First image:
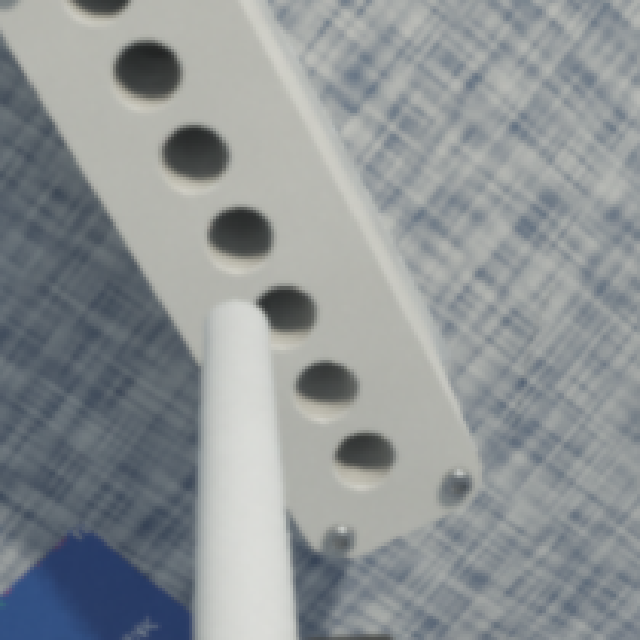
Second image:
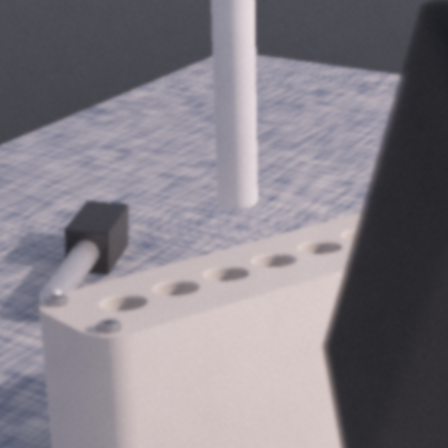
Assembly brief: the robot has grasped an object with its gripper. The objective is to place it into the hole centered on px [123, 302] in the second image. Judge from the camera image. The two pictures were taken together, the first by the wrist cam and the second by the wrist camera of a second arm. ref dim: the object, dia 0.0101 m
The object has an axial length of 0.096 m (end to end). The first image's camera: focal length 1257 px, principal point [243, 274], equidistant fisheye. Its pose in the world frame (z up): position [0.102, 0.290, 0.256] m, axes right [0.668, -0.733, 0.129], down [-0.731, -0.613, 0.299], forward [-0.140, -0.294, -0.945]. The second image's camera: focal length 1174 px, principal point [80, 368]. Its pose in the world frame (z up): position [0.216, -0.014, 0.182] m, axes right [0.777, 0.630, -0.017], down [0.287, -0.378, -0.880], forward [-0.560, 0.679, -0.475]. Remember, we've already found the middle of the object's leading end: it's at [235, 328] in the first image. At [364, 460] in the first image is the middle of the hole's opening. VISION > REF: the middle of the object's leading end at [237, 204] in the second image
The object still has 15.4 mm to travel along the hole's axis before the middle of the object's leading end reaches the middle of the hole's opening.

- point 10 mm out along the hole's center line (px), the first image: [371, 488]
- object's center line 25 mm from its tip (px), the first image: [237, 400]
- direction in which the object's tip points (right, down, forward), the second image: [0.07, 0.92, 0.37]
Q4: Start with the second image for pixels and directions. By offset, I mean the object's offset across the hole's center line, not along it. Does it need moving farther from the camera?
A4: No.
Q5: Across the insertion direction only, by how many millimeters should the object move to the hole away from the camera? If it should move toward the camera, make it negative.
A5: -26.7 mm
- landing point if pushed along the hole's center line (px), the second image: [238, 262]
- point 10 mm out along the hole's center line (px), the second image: [121, 263]
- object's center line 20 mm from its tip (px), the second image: [235, 125]
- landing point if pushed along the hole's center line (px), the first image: [233, 292]
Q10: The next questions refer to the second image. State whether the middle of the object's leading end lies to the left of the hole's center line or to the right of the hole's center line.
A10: right
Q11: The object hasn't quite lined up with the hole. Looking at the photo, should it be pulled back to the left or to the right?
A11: It should be pulled back to the left.
